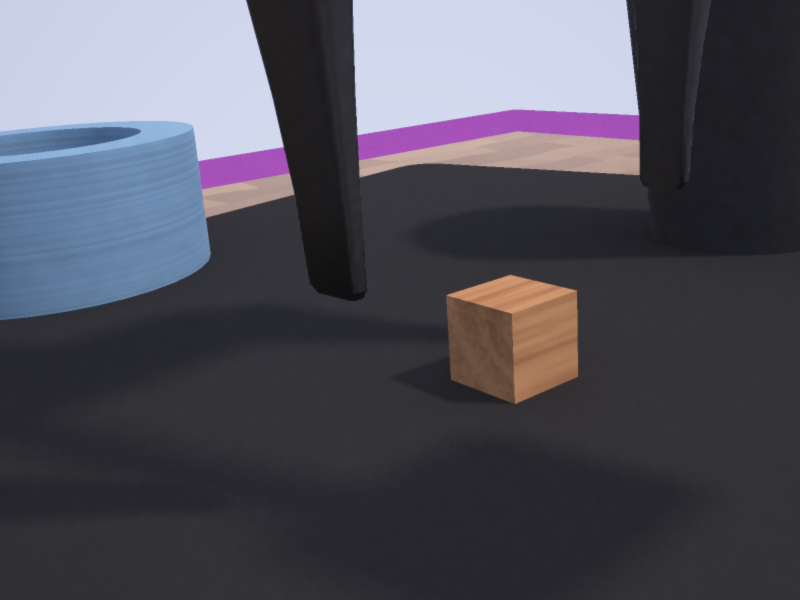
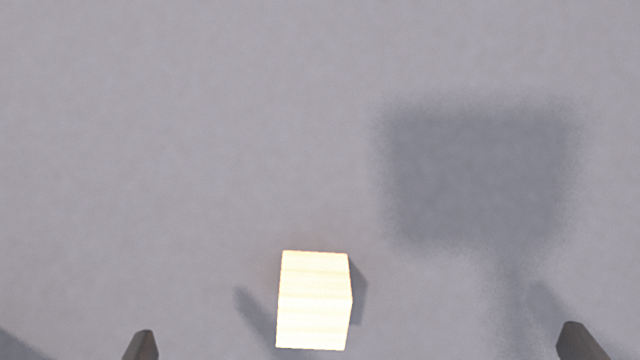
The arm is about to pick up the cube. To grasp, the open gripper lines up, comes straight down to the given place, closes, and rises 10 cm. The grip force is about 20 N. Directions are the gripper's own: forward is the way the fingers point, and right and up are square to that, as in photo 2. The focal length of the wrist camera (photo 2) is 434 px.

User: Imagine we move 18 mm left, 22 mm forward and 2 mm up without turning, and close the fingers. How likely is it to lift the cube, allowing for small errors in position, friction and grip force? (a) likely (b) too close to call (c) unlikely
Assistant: c

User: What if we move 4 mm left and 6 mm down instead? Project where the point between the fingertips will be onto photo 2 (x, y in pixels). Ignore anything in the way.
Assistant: (342, 354)

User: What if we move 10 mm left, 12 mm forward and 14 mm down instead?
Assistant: (318, 338)

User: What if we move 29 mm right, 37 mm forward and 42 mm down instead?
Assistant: (425, 335)

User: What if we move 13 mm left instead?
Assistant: (304, 340)
